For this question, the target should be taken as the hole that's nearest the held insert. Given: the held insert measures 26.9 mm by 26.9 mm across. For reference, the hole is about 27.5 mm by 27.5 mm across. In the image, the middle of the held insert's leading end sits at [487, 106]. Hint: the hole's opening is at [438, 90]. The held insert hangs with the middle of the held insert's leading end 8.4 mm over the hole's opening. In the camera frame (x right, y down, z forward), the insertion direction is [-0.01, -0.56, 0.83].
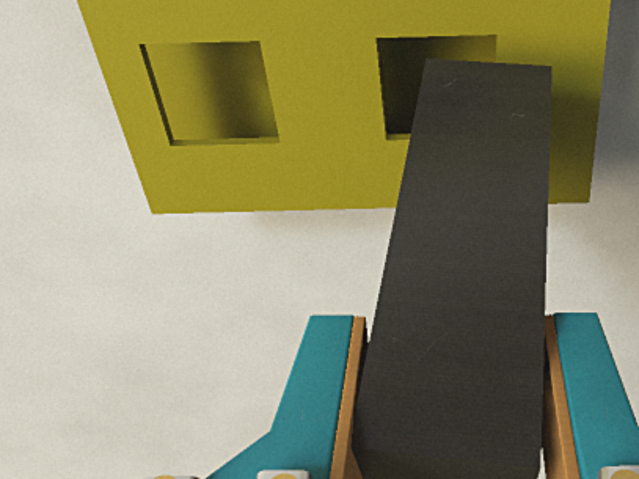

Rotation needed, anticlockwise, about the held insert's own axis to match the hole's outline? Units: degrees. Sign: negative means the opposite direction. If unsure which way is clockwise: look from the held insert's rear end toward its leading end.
1
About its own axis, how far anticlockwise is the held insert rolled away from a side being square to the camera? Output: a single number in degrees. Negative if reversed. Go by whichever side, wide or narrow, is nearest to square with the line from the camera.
3
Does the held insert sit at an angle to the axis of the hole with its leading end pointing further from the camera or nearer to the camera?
nearer
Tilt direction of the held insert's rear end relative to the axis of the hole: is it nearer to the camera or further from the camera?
further
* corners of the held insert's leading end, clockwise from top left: [426, 58], [552, 65], [541, 148], [431, 140]
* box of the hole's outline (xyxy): [375, 34, 496, 140]
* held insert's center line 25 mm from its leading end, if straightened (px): [493, 168]
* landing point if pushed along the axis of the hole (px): [485, 88]
